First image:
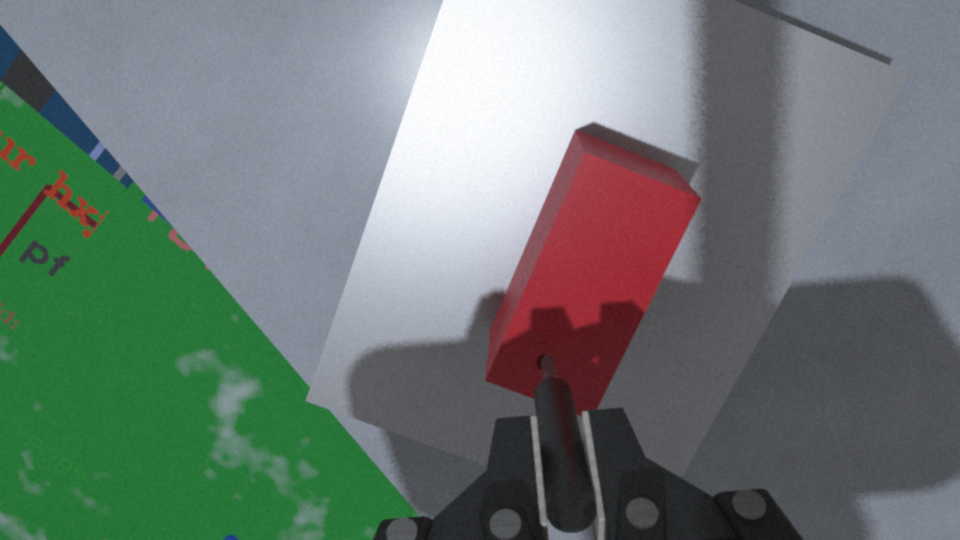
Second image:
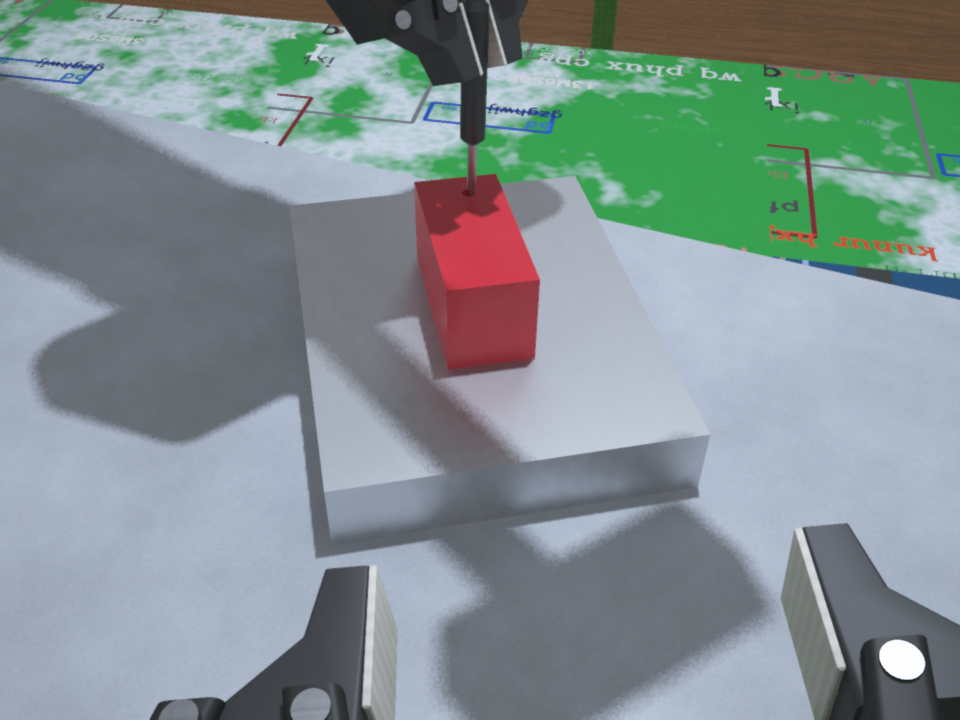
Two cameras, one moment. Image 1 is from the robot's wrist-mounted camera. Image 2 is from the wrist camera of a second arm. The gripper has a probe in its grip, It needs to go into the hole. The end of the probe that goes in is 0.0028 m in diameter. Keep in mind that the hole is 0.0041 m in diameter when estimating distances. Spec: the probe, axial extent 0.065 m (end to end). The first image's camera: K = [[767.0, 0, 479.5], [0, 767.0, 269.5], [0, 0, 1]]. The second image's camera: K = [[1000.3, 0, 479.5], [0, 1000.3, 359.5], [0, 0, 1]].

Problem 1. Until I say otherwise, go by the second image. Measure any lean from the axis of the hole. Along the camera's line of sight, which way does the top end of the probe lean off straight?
Toward the camera
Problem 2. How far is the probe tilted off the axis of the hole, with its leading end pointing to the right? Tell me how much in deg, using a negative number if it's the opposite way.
-1
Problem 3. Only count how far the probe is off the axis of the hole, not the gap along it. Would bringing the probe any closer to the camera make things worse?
Yes
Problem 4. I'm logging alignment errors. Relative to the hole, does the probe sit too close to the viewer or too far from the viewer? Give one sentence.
It sits too close to the viewer.
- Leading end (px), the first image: (546, 354)
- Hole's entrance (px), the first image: (545, 362)
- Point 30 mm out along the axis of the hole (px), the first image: (549, 432)
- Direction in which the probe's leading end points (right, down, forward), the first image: [0.02, -0.26, 0.96]
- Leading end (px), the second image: (471, 195)
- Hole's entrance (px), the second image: (468, 192)
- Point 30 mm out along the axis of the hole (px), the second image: (468, 105)
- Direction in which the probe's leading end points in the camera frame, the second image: [-0.02, 0.69, 0.72]
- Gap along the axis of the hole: 0.2 mm
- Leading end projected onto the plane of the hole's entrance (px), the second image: (471, 196)
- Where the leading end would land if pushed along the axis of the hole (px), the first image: (546, 354)
